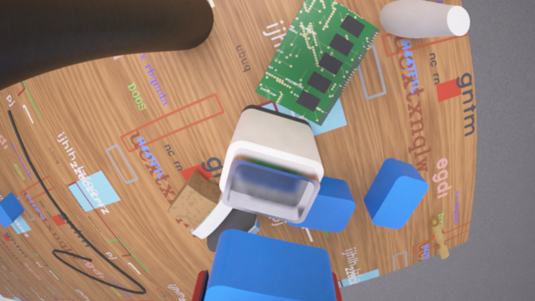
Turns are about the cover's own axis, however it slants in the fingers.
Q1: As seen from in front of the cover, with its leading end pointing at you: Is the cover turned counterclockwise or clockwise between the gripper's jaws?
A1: counterclockwise
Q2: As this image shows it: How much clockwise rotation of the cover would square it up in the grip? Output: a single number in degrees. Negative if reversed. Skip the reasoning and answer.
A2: -16
